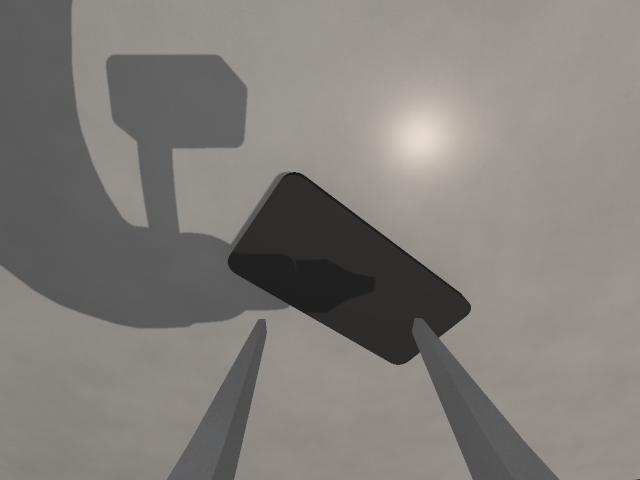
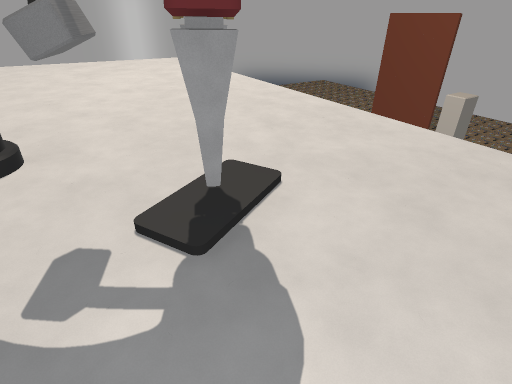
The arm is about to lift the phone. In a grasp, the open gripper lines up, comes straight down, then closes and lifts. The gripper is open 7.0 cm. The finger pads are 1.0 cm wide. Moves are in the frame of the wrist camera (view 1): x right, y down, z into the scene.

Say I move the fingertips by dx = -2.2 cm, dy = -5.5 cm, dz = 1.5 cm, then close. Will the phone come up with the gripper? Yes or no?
No

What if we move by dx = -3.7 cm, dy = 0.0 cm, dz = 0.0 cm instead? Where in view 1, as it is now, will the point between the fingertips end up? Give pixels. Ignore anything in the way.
(261, 324)

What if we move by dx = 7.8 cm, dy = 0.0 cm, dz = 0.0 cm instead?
(504, 324)

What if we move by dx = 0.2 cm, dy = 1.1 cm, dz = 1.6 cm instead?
(340, 333)

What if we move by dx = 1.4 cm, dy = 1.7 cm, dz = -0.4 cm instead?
(370, 364)
